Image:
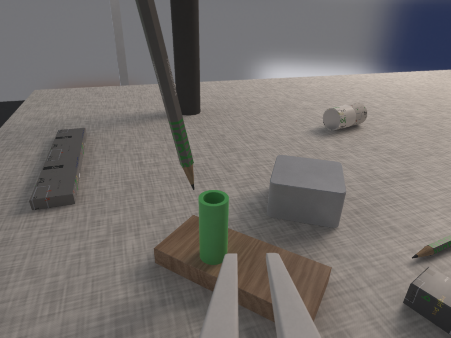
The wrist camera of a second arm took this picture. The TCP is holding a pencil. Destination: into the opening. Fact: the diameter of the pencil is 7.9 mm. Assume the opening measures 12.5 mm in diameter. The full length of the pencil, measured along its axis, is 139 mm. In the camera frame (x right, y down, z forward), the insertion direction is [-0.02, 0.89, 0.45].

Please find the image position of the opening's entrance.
[213, 197]

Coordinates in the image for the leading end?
[193, 189]

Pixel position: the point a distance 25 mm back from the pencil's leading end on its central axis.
[184, 154]

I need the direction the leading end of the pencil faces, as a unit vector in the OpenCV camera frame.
[0.15, 0.83, 0.54]

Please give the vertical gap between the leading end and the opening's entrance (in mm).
1.7

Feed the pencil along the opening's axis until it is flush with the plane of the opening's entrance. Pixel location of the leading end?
[193, 192]

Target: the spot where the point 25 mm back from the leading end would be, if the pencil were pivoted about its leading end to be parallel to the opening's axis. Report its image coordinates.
[192, 151]

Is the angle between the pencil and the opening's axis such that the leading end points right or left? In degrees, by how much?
10° right

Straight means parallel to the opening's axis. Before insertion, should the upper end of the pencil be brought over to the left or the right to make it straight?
right

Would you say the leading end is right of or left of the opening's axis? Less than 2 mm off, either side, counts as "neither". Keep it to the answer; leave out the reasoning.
Left

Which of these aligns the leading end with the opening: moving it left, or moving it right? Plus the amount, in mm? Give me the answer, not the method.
11.6 mm right

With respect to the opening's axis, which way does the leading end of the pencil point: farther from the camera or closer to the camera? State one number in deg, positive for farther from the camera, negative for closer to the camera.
6

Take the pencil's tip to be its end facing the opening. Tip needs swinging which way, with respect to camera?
Toward the camera.

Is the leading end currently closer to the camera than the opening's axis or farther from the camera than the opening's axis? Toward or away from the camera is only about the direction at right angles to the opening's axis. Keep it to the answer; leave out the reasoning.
Farther
